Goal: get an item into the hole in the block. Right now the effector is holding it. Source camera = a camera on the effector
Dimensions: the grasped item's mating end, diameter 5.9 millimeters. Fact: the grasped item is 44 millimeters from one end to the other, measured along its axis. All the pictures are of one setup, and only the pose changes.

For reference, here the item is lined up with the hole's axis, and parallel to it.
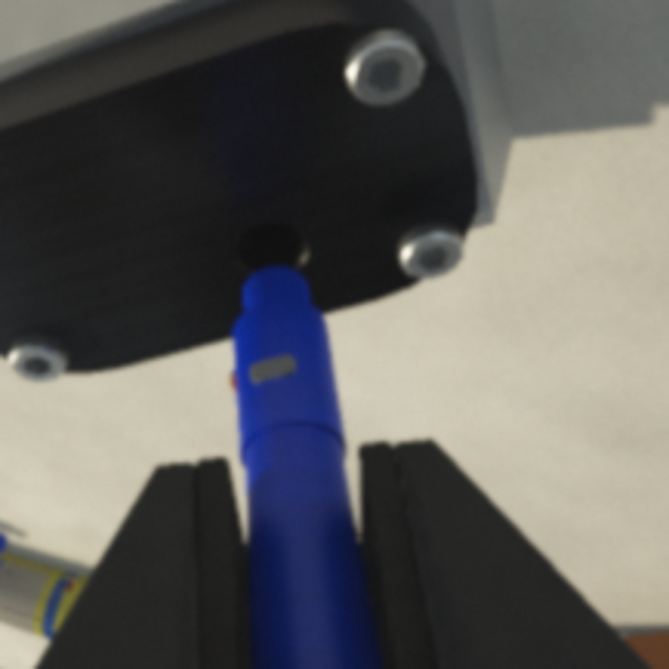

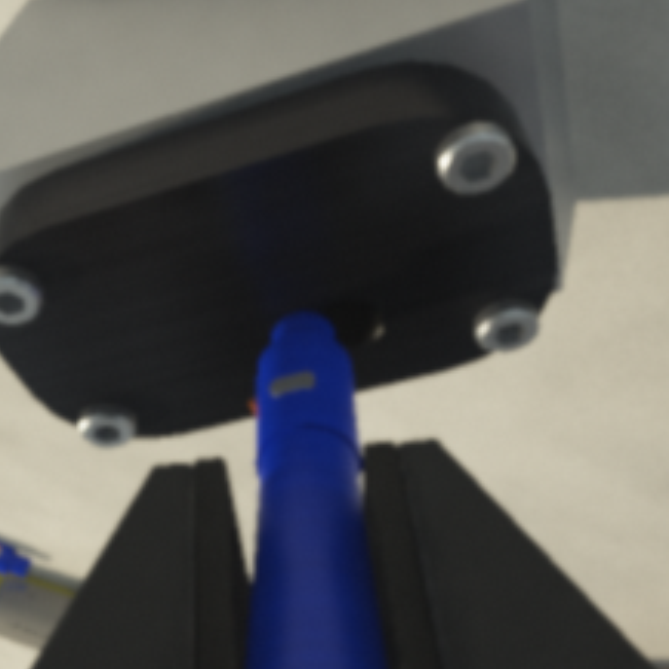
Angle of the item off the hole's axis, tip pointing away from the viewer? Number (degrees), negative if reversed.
15
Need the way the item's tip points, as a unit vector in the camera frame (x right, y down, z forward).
[0.07, -0.53, 0.85]

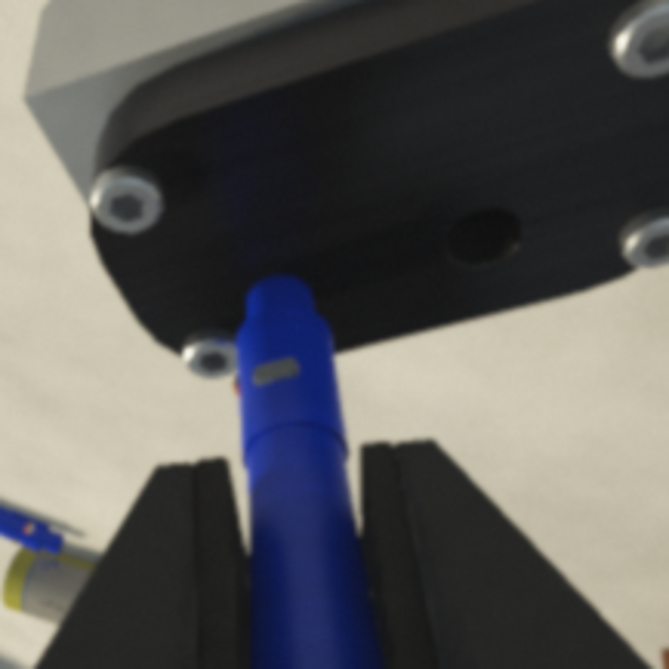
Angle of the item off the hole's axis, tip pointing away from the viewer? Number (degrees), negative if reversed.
3
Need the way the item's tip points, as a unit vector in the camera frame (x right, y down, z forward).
[-0.01, -0.68, 0.73]
